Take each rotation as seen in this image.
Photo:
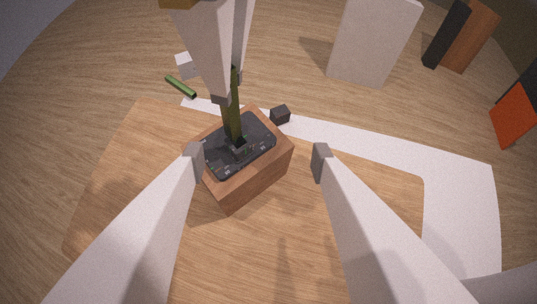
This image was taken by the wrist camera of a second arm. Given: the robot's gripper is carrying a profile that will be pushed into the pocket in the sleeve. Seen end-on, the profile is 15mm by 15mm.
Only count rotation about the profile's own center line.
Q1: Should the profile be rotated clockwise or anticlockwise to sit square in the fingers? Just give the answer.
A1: Anticlockwise
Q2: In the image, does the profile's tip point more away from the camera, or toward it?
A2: Away
